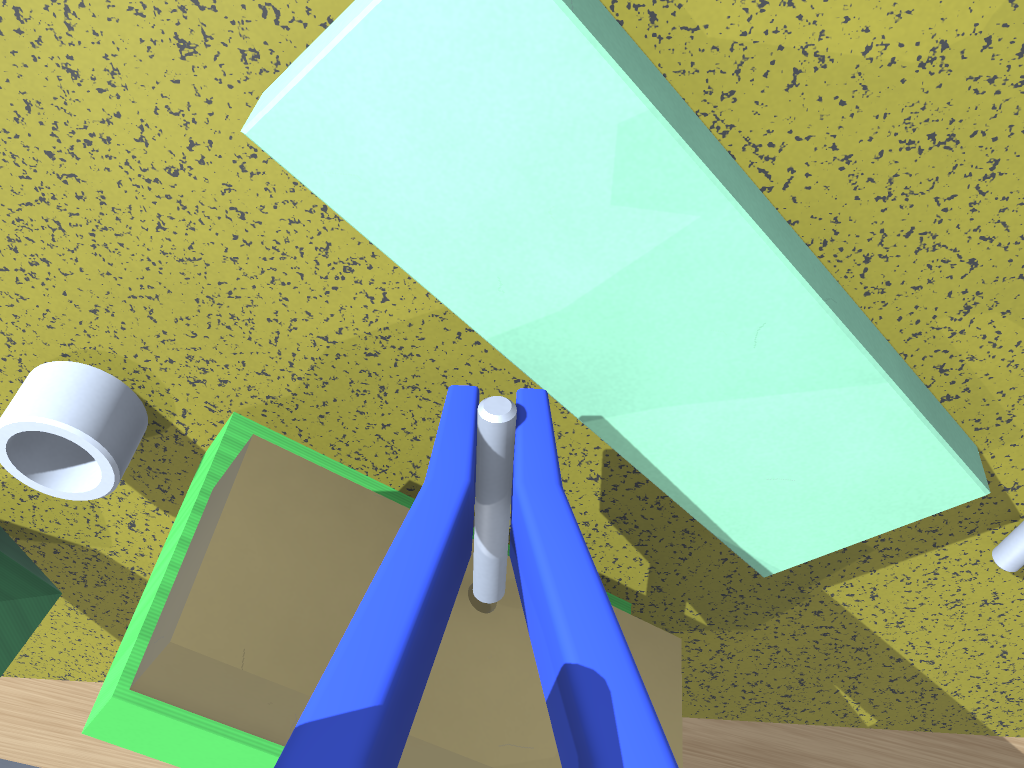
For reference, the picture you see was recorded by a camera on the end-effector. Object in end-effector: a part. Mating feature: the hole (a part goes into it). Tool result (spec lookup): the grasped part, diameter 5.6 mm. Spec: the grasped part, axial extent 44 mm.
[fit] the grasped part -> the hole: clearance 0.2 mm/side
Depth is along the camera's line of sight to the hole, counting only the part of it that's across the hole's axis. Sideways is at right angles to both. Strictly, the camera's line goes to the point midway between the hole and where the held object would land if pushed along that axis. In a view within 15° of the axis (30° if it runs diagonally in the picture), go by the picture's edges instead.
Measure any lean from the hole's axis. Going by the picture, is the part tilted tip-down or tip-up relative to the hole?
tip-down
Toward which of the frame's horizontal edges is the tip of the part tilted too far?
Toward the bottom edge
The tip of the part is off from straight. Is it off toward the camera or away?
away
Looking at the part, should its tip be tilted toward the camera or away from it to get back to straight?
toward
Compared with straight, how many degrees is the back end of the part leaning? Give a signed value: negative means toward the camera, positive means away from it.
-17°
